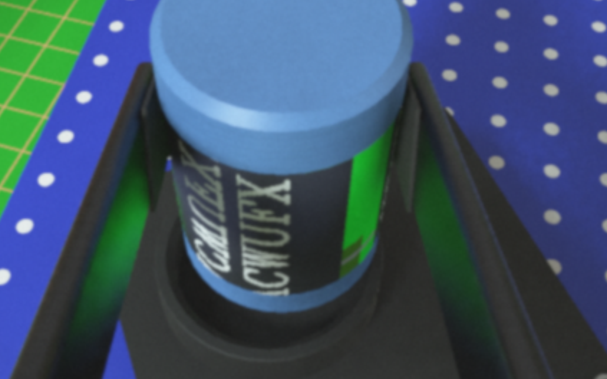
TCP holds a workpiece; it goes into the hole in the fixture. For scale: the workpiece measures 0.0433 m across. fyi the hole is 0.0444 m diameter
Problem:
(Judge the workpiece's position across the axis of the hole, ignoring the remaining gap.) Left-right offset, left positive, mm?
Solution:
-2.9 mm
